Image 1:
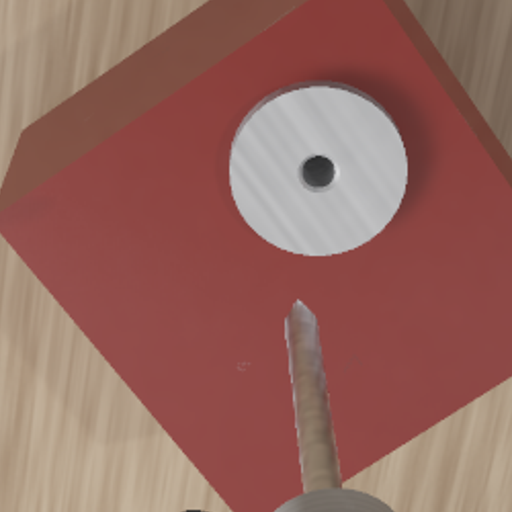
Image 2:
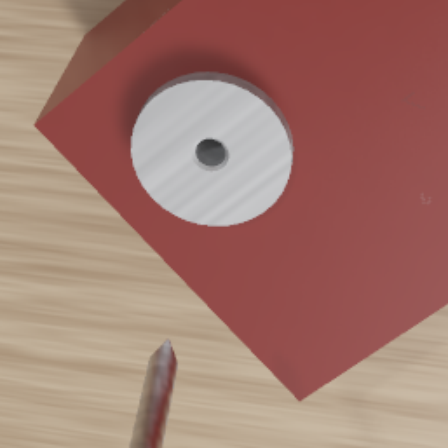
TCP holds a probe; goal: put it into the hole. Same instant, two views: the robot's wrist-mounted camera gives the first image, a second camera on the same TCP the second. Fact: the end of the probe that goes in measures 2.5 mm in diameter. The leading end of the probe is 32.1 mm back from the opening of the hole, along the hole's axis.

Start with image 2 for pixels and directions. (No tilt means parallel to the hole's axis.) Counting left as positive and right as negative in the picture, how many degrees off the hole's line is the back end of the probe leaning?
-2°
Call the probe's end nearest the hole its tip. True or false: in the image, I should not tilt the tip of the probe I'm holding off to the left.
True
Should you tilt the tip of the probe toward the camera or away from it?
toward
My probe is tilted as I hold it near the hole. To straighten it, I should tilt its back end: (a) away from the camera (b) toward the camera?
a
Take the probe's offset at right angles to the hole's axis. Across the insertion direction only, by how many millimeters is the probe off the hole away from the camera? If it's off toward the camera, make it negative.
+3.0 mm
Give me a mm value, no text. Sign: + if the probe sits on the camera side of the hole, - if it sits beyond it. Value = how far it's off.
-3.0
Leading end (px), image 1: (298, 302)
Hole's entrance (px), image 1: (318, 173)
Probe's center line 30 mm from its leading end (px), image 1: (325, 506)
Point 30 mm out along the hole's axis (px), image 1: (335, 294)
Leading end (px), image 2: (168, 341)
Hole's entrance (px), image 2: (210, 154)
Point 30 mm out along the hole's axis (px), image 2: (169, 297)
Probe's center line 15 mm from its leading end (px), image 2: (147, 440)
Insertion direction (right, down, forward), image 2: [0.28, -0.30, 0.91]
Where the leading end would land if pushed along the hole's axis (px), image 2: (211, 180)
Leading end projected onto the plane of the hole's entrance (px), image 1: (286, 170)
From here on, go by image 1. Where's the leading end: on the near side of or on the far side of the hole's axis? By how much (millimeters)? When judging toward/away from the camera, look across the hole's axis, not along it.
Near side, 0.6 mm
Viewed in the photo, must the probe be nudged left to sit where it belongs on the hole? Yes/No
No
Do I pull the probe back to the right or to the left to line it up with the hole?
right
